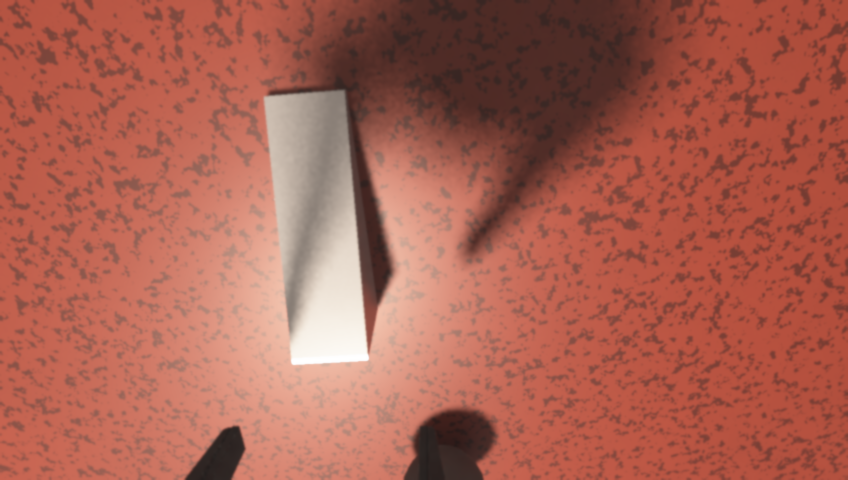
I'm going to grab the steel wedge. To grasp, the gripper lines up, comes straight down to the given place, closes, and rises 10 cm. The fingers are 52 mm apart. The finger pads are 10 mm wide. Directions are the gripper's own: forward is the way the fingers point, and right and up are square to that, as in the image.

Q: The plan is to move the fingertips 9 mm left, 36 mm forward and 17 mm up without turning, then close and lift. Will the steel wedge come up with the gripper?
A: Yes.

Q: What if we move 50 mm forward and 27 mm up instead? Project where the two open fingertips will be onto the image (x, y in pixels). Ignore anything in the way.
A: (284, 274) and (420, 273)

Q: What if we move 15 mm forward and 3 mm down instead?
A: (263, 403) and (420, 403)
